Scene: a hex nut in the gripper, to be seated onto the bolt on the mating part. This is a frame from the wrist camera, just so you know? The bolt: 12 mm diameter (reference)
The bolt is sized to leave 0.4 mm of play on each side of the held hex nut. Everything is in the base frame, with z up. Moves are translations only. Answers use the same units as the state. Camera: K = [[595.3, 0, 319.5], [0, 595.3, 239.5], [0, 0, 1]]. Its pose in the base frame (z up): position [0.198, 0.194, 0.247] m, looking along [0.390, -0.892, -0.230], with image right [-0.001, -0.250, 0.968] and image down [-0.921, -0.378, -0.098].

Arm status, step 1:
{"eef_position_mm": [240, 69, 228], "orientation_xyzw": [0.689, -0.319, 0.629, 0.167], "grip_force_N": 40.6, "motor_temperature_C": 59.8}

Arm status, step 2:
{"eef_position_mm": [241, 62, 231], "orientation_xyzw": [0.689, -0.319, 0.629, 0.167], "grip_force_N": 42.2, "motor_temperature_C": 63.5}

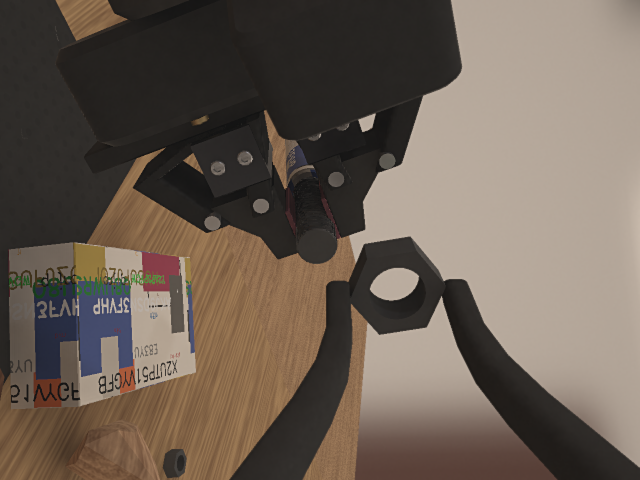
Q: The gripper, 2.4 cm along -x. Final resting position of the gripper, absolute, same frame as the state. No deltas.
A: [217, 62, 231]
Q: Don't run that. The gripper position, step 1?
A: [240, 69, 228]
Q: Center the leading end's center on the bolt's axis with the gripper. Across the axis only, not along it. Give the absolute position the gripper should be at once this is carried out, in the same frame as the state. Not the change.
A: [237, 63, 214]
